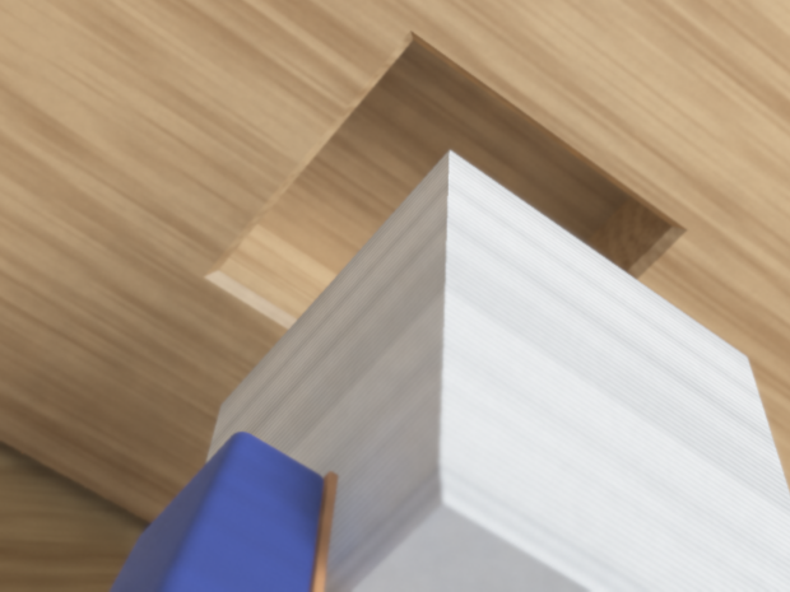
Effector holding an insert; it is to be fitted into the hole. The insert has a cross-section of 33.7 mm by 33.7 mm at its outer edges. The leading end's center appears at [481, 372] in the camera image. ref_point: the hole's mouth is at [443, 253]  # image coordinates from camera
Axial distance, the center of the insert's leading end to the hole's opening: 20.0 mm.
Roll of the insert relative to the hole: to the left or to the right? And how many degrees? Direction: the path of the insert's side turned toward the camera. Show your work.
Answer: Across its leading end, its midline runs from [341, 283] to [610, 455]
Matched to the hole, that would run from [341, 283] to [610, 455]
So it's rolled about 0°
Answer: 0°

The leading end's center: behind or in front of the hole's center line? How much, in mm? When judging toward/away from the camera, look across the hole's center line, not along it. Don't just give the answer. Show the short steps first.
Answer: Leading end at [481, 372], hole at [443, 253]
Gap along the axis ≈ 20.0 mm
Pushed straight in, it lands at [479, 252]
Its miss has a component of 1.1 px toward the viewer
Scale that way ≈ 8.05 px/mm
Offset = 1.1 / 8.05 = 0.1 mm
Answer: 0.1 mm in front

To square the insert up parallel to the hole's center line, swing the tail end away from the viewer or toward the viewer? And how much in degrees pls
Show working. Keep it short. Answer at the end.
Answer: If it were straight, the insert would be seen about 38° from end-on
It's seen about 38° from end-on
Its tail end leans 38 - 38 = 0°
Answer: 0°

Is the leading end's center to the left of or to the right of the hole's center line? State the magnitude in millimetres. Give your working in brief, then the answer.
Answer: Leading end at [481, 372], hole at [443, 253]
Gap along the axis ≈ 20.0 mm
Pushed straight in, it lands at [479, 252]
Its miss has a component of 36.2 px to the right
Scale that way ≈ 9.53 px/mm
Offset = 36.2 / 9.53 = 3.8 mm
Answer: 3.8 mm right

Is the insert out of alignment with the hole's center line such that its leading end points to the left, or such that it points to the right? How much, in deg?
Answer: 0°

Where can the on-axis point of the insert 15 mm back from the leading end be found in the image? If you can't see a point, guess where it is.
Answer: [482, 489]

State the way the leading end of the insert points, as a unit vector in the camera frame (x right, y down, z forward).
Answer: [0.00, -0.45, 0.89]

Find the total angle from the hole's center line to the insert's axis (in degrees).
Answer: 0
